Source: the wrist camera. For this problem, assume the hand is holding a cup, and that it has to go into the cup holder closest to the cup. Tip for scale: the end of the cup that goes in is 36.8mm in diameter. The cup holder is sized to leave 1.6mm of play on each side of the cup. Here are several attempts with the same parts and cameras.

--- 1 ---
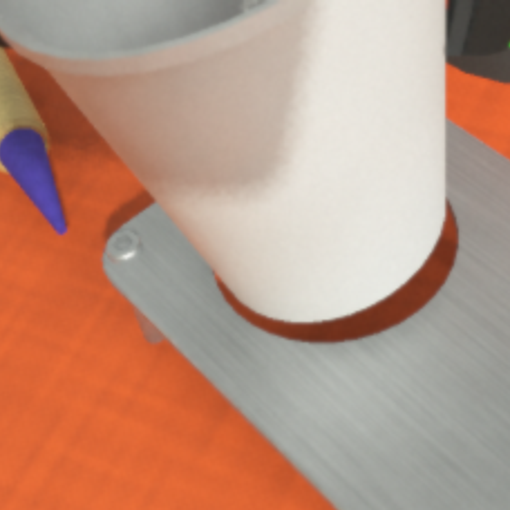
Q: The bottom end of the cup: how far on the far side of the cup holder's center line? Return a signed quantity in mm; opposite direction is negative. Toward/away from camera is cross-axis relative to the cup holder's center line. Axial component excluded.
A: +0.3

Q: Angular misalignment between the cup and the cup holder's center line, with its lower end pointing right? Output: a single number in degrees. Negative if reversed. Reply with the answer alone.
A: +11

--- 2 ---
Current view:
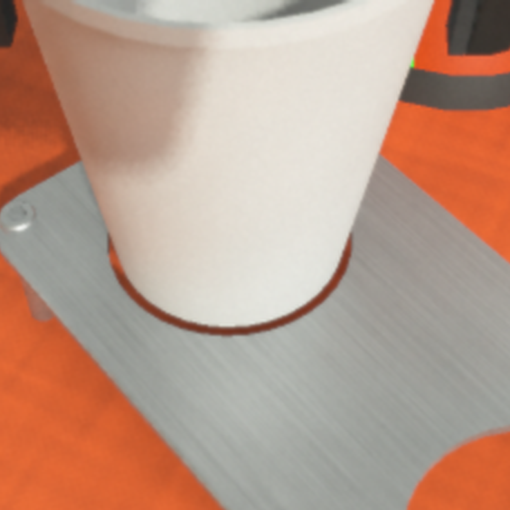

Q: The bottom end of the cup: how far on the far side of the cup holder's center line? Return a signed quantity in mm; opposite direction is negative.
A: 0.0

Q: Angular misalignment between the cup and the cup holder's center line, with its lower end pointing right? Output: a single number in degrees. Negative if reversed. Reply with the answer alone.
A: 0

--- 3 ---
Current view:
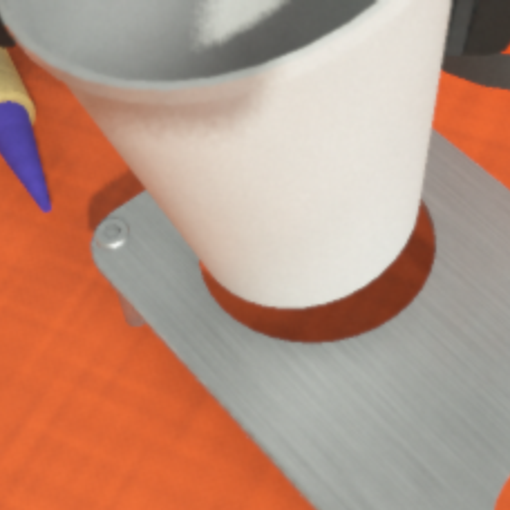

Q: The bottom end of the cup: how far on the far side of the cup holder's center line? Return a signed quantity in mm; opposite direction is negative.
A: +1.3

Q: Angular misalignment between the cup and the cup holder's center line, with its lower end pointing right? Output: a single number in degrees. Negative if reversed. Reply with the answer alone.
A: +8

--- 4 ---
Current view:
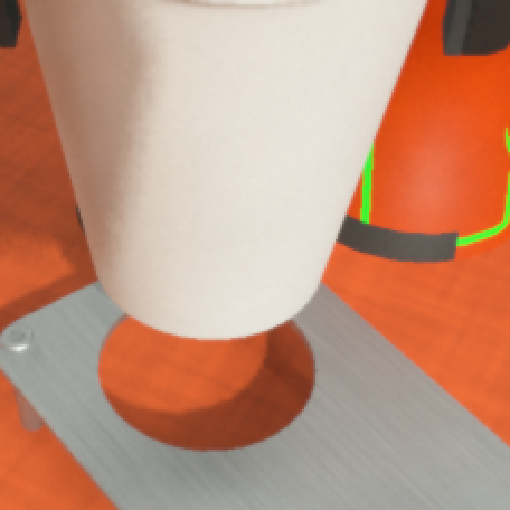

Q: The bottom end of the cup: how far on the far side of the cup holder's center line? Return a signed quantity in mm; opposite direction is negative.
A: +0.5

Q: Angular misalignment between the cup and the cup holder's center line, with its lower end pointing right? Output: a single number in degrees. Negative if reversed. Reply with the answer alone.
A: 0

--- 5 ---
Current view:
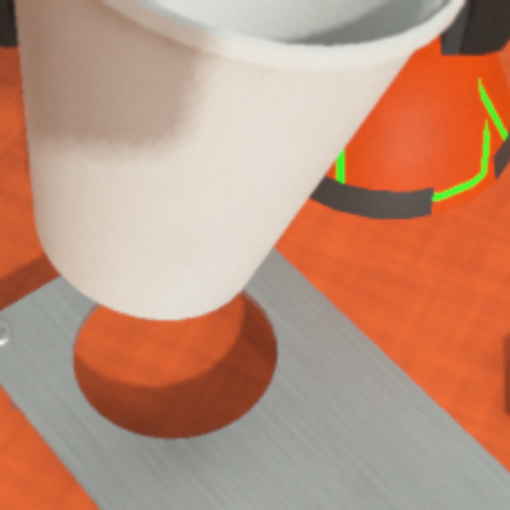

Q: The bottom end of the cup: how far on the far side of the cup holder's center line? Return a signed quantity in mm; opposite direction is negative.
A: +0.7

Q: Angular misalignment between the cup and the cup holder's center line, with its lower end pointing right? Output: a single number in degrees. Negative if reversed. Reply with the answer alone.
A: -15
